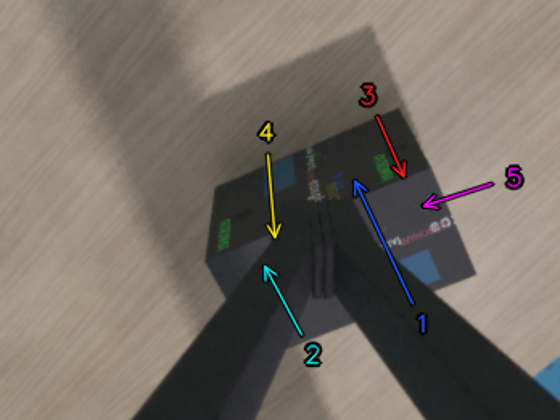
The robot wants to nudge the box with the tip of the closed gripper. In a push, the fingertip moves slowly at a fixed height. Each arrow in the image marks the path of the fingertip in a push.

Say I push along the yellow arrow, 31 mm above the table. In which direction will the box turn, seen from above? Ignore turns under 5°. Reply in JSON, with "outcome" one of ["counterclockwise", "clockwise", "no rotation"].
{"outcome": "counterclockwise"}
